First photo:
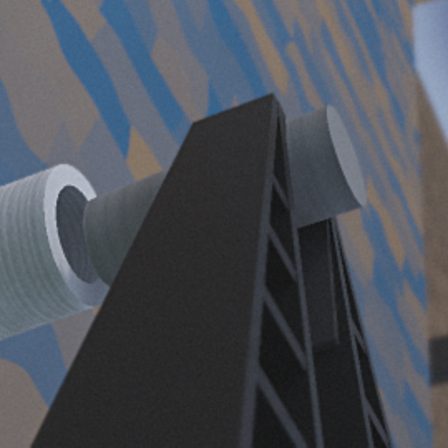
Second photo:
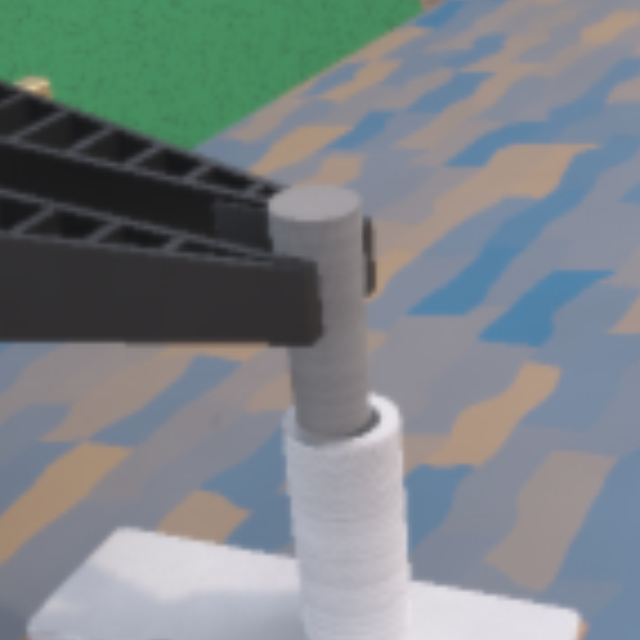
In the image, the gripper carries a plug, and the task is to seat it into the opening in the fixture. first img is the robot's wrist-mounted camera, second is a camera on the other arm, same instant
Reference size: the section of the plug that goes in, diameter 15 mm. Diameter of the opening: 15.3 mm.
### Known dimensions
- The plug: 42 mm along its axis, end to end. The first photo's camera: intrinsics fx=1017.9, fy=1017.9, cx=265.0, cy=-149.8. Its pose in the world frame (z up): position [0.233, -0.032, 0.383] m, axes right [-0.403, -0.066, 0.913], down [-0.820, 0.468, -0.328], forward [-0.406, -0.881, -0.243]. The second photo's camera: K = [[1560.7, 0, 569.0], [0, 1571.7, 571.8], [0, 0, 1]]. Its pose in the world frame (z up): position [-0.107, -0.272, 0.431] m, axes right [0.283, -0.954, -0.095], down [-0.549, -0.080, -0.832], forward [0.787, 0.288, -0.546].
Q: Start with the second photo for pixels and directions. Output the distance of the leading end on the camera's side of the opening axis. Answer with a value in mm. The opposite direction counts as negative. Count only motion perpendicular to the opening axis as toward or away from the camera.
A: +3
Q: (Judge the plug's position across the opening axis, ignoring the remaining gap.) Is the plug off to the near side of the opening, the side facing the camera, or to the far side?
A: near
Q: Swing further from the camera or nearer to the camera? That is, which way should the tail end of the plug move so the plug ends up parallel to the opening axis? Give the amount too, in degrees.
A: 0°
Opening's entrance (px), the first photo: (80, 233)
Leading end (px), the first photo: (104, 242)
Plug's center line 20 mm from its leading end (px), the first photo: (218, 201)
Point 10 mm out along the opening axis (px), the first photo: (136, 212)
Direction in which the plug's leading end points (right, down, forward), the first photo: [-0.91, 0.38, 0.15]
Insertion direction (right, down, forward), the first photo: [-0.91, 0.38, 0.15]
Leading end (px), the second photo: (333, 416)
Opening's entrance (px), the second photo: (341, 419)
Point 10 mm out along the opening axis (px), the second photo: (337, 372)
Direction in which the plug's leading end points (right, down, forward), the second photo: [-0.01, 0.82, 0.57]
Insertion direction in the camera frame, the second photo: [-0.01, 0.82, 0.57]
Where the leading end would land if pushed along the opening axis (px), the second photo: (334, 428)
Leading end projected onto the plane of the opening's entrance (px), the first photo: (90, 247)
